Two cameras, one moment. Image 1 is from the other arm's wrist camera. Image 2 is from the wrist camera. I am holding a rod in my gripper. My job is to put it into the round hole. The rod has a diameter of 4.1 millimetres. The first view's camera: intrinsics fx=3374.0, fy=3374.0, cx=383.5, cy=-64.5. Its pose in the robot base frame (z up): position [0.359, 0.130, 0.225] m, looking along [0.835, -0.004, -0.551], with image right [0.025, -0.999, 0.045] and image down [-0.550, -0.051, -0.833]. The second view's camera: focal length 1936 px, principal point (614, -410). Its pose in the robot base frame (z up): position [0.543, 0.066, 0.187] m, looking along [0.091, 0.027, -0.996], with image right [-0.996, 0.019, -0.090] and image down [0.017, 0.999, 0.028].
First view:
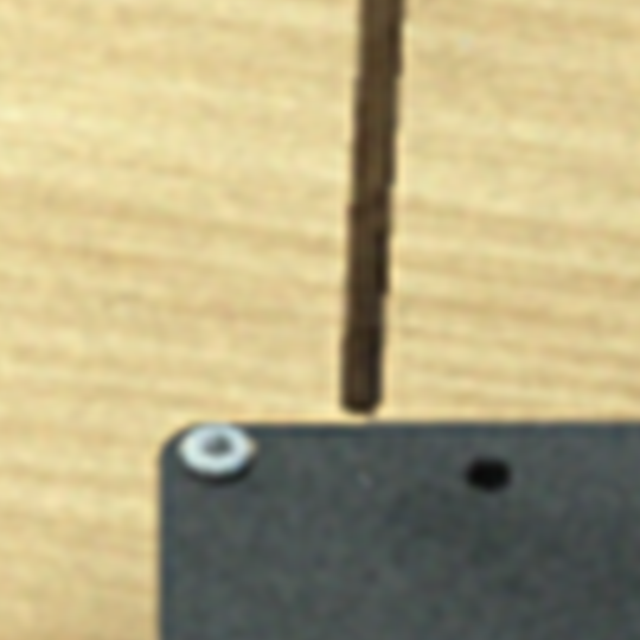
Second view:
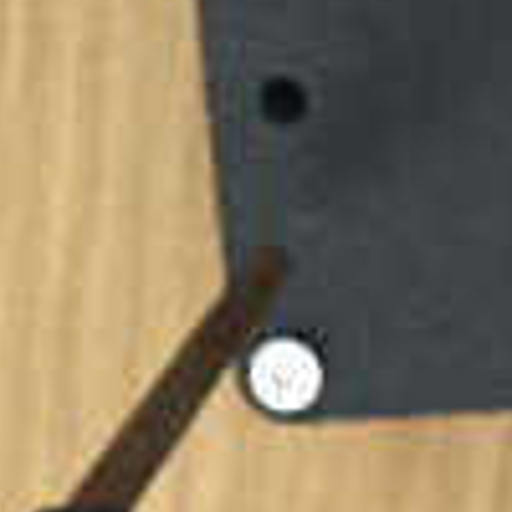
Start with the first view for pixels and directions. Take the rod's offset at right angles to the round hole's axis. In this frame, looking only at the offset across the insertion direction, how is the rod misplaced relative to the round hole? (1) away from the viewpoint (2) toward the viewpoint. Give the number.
2
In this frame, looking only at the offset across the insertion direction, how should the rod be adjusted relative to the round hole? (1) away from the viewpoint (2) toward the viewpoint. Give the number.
1
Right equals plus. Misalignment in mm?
-12.1 mm
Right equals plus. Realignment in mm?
12.1 mm
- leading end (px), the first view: (360, 401)
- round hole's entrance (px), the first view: (488, 474)
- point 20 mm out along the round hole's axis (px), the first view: (501, 306)
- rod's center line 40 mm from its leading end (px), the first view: (379, 41)
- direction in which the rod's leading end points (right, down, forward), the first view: [-0.04, 0.83, 0.55]
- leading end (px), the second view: (269, 265)
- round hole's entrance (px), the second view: (283, 100)
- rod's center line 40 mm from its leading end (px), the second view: (113, 487)
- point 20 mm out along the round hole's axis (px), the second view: (219, 171)
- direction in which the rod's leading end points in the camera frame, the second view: [0.09, -0.03, 1.00]
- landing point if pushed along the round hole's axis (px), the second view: (294, 230)
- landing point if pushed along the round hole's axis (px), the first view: (356, 473)
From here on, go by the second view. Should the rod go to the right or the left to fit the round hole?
It should go to the left.
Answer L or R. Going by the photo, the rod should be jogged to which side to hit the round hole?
L
